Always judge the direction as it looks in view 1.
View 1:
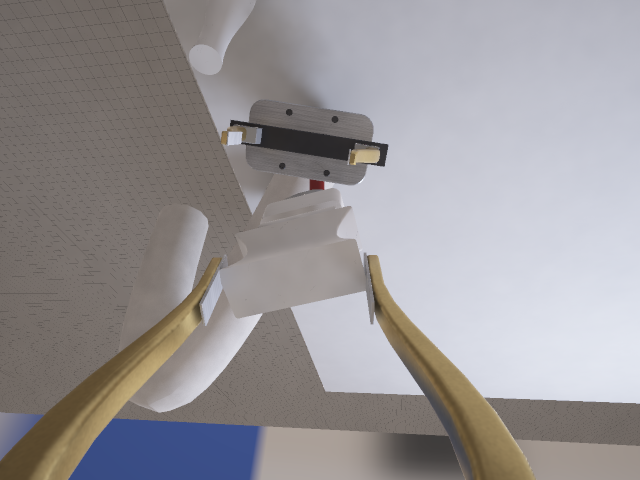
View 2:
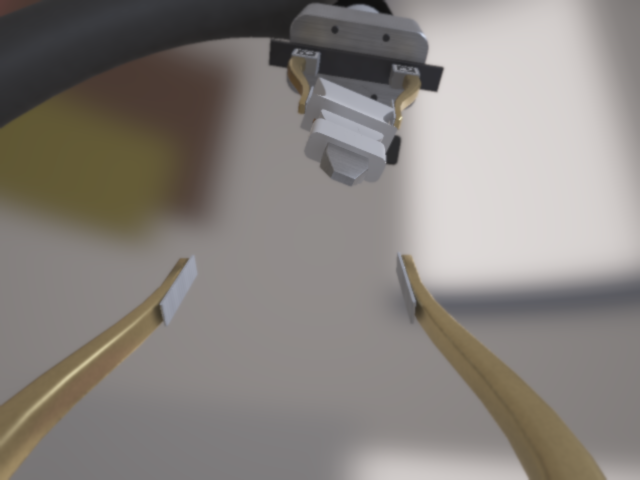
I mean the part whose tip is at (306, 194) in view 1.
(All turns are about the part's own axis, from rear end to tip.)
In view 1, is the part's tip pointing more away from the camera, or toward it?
Away
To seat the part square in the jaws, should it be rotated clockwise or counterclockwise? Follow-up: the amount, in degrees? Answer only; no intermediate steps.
Clockwise, 13.5 degrees
